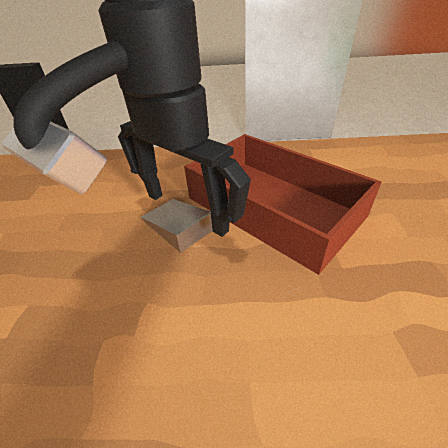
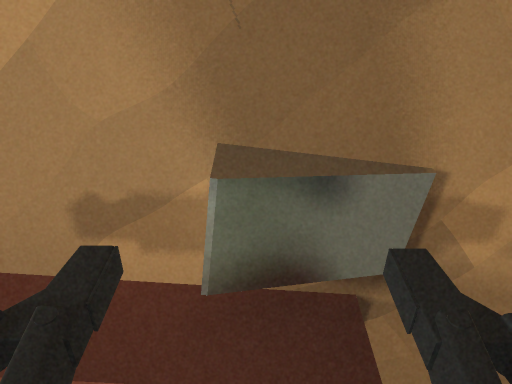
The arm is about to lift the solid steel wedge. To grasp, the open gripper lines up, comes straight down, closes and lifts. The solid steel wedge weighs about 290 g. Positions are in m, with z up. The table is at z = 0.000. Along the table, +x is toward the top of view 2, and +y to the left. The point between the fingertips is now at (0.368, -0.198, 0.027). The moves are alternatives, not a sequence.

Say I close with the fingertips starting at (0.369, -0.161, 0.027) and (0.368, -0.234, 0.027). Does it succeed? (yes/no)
no

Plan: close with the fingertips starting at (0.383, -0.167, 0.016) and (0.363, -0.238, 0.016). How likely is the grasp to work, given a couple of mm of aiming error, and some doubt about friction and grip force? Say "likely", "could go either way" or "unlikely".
unlikely

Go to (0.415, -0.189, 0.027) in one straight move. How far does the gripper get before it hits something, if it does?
All the way

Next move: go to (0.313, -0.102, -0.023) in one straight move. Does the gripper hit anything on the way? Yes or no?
Yes

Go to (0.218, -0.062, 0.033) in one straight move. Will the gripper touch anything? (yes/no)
yes
